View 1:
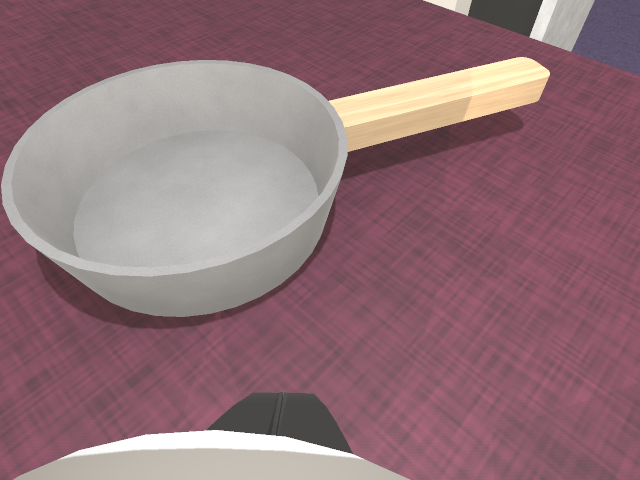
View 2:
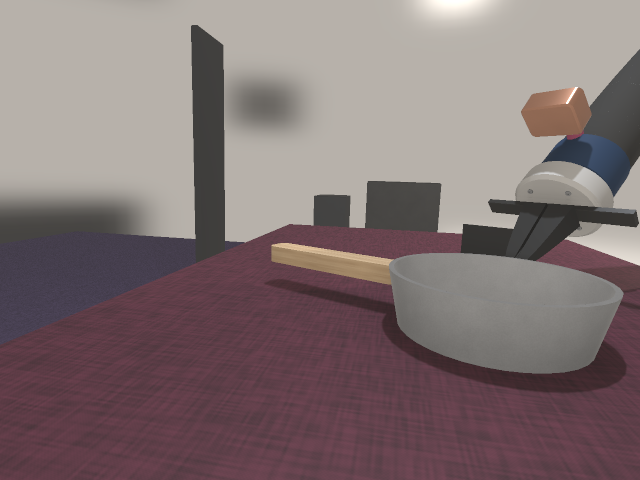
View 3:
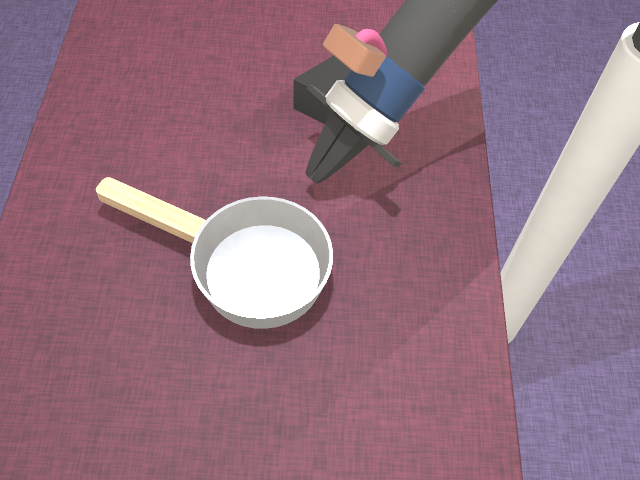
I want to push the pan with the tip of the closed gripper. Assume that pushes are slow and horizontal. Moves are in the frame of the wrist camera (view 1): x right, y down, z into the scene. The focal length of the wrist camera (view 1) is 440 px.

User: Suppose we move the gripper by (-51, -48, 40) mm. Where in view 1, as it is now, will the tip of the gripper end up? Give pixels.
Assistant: (155, 233)

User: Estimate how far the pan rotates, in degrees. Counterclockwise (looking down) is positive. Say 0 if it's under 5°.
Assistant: -17

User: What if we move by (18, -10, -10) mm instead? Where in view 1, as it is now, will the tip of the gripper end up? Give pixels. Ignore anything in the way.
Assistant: (349, 375)

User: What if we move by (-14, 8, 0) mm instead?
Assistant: (234, 428)

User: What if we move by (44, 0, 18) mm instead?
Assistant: (424, 380)
